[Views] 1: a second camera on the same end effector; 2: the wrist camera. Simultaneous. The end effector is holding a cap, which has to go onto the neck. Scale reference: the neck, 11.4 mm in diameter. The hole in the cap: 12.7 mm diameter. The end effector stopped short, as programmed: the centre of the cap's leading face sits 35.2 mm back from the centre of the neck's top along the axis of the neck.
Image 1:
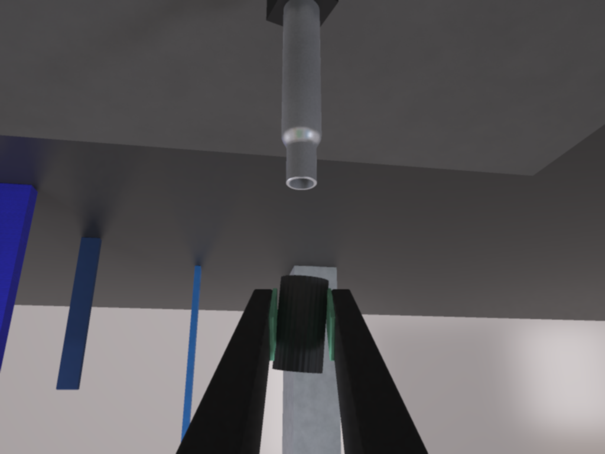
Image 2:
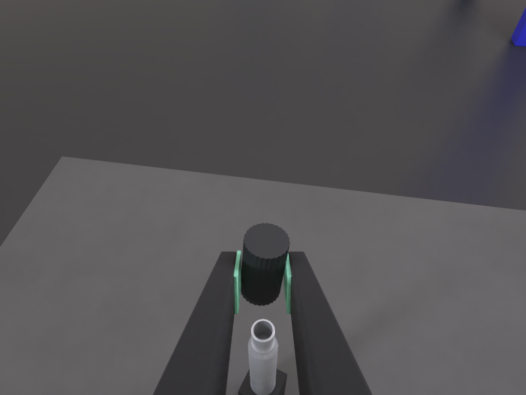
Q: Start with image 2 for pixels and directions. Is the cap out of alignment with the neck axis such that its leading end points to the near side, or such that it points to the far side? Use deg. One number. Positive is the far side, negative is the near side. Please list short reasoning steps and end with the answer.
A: If it were straight, the cap would be seen about 28° from end-on
It's seen about 34° from end-on
Its tail end leans 34 - 28 = 6° to the far side, so its leading end points to the near side
So: -6
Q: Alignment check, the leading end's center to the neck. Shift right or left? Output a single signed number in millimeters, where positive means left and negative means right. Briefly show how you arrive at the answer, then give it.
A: Leading end at x=260, y=287, neck at x=263, y=330
Gap along the axis ≈ 35.2 mm
Pushed straight on, it lands at x=260, y=323
Its miss has a component of 2.5 px left
Scale that way ≈ 2.09 px/mm
Offset = 2.5 / 2.09 = 1.2 mm
So: -1.2
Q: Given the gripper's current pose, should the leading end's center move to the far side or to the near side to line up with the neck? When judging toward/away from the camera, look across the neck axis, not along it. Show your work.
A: Image 2: leading end at x=260, y=287, neck at x=263, y=330
Image 1: leading end at x=304, y=279, neck at x=301, y=183
Let g be the gap along the axis, d the offset away from image 2's camera, and s the offset to the right in image 2
s ≈ -1.2 mm
In image 2 it looks 16.6 mm out along the axis: 0.39 g + 0.92 d + 0.01 s = 16.6
In image 1 it looks 33.3 mm out along the axis: 0.9 g + 0.43 d = 33.3
Solving: g = 35.6 mm, d = 3.0 mm
So: Near side
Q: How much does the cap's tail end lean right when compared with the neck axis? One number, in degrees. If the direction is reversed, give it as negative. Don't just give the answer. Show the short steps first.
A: Leading end at x=260, y=287
30 mm back along its center line: x=266, y=241
If it were straight, that would be at x=259, y=247
The difference has a component of 6.9 px right
At about 2.76 px/mm, that's 6.9 / 2.76 = 2.5 mm
Its tail end leans asin(2.5 / 30) = 5° that way, so its leading end points left
So: 5
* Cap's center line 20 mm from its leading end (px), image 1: x=300, y=337
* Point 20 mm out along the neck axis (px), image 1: x=301, y=235
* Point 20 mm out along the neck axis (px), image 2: x=263, y=311
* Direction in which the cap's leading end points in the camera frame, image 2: [-0.08, 0.71, 0.70]
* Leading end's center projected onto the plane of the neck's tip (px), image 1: x=304, y=187
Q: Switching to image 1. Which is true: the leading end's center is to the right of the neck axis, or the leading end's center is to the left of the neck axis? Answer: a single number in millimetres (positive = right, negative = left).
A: 1.2
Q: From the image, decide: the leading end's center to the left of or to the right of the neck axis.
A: Right
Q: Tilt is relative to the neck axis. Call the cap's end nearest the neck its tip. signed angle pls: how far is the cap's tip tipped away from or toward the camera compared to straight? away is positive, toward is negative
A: -5°
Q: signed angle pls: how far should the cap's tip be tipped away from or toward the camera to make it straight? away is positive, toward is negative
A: +5°
